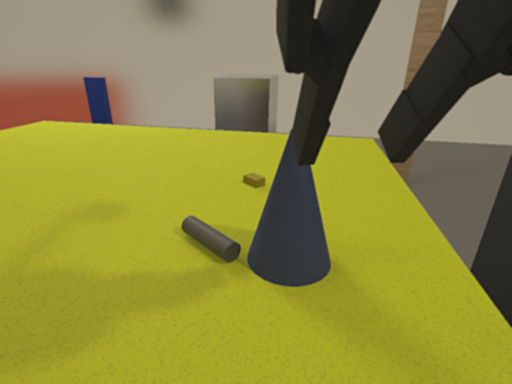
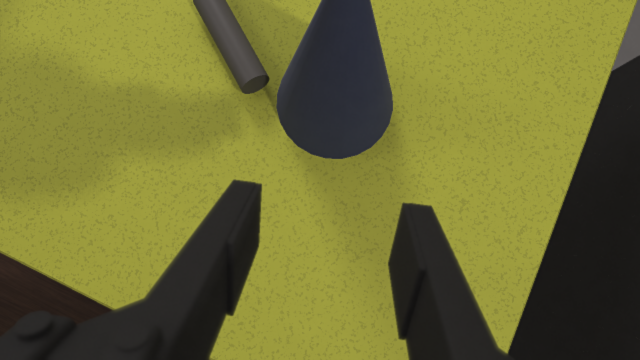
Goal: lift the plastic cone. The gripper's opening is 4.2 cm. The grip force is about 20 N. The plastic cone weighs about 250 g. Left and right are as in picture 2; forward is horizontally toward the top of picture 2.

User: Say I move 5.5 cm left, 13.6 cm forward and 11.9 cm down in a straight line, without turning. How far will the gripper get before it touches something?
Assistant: About 9.9 cm
